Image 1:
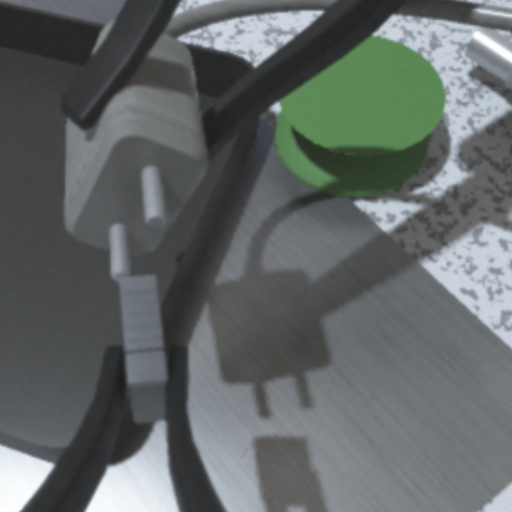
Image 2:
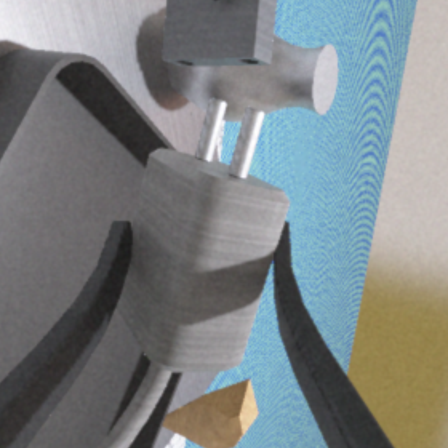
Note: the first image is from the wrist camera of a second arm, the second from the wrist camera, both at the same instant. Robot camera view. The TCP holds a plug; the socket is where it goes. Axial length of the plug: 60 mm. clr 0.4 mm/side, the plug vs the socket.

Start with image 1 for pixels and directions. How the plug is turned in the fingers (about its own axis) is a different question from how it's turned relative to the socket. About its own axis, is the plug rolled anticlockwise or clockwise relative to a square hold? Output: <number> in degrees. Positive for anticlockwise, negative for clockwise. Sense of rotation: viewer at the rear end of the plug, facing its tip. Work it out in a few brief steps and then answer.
Across its tip, its midline runs from [128, 248] to [146, 253]
Square in the fingers, that would run from [131, 245] to [142, 256]
So it's rolled about 31° clockwise
Answer: -31

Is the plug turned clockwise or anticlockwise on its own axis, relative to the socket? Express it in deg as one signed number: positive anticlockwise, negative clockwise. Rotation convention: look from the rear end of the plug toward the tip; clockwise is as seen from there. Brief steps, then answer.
Across its tip, its midline runs from [128, 248] to [146, 253]
Matched to the socket, that would run from [128, 251] to [146, 250]
So it's rolled about 27° anticlockwise
Answer: 27

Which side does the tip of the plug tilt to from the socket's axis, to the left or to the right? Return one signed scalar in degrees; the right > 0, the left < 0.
-1

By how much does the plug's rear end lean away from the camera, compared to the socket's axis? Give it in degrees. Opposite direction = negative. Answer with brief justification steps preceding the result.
Tip at [137, 251]
50 mm back along its center line: [128, 112]
If it were straight, that would be at [120, 79]
The difference has a component of 29.8 px further from the camera
At about 2.99 px/mm, that's 29.8 / 2.99 = 10.0 mm
Its rear end leans asin(10.0 / 50) = 12° that way, so its tip points nearer to the camera
Answer: 12

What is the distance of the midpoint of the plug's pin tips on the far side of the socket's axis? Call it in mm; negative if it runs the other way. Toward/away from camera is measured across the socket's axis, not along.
-7.6

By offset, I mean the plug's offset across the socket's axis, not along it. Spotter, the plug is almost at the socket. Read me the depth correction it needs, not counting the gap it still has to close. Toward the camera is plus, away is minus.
-7.6 mm
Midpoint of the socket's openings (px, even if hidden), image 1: [140, 305]
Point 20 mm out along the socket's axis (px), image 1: [133, 230]
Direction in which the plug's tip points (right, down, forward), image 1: [0.12, 0.84, -0.53]
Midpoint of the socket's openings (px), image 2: [214, 62]
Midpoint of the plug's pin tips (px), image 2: [236, 103]
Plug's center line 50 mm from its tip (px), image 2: [182, 300]
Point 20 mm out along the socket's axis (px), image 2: [207, 146]
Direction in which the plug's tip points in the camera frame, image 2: [0.28, -0.94, -0.21]
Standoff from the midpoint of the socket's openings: 9.7 mm
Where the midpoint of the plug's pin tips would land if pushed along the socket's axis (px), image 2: [240, 61]
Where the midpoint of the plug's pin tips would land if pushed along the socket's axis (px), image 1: [141, 289]

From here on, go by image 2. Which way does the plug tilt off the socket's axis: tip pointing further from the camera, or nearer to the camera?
Nearer

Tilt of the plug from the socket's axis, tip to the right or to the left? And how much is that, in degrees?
Right, 10 degrees

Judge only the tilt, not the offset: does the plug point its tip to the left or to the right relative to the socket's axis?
Right
